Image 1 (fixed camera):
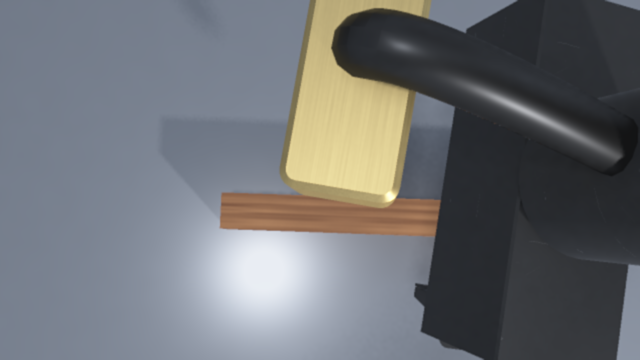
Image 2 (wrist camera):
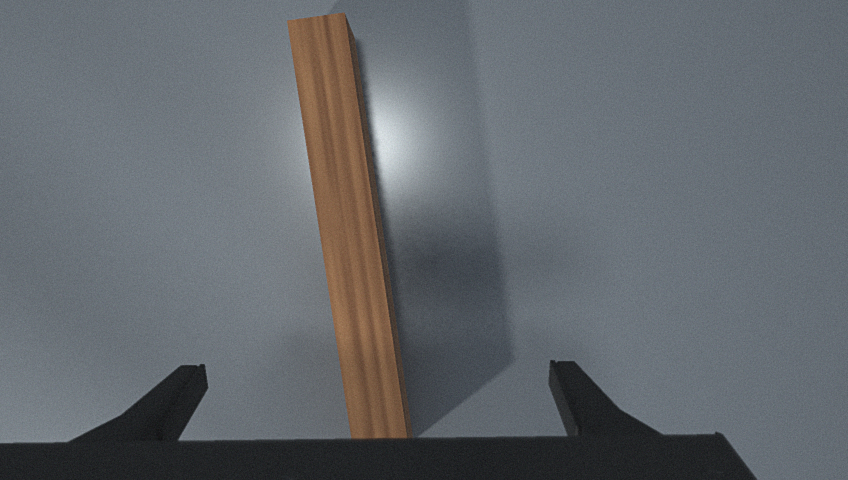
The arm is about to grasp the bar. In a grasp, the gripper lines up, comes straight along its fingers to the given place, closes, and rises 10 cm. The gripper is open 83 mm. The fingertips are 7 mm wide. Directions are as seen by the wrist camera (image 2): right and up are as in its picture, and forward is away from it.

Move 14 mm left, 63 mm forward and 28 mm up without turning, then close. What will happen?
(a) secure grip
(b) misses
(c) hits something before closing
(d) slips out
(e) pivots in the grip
a

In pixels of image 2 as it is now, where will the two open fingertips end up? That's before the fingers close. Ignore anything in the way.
(233, 255) and (472, 253)

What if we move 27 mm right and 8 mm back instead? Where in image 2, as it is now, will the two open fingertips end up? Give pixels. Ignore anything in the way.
(313, 383) and (674, 379)

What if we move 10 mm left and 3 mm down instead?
(167, 387) and (509, 383)

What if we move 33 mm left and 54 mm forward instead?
(164, 339) and (415, 336)
